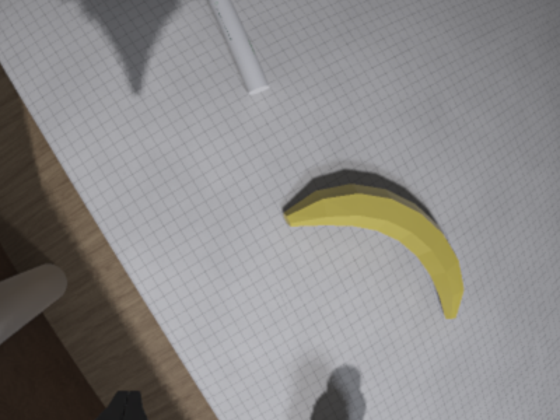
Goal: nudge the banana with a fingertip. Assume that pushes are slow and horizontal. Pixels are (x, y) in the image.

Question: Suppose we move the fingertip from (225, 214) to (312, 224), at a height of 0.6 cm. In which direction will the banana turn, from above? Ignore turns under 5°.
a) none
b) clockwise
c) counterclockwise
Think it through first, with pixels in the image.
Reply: In the image, it goes mostly right.
The center of mass is at (400, 234).
The push's line passes through the center of mass.
Pushing right, through the center of mass, slides it with almost no turn.
Answer: a
